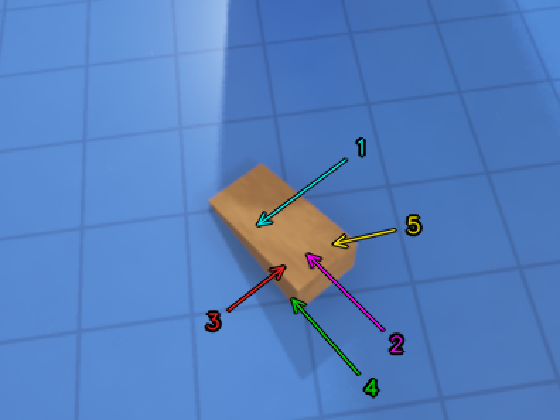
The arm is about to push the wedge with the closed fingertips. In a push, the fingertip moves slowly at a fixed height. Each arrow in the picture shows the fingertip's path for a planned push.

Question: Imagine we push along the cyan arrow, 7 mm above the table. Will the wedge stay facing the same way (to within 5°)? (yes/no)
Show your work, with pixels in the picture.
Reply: The push goes from (345, 159) to (258, 224).
In the picture, it goes mostly left.
The center of mass is at (290, 239).
The push's line passes above the center of mass.
Pushing left, above the center of mass, turns it counterclockwise.
Answer: no
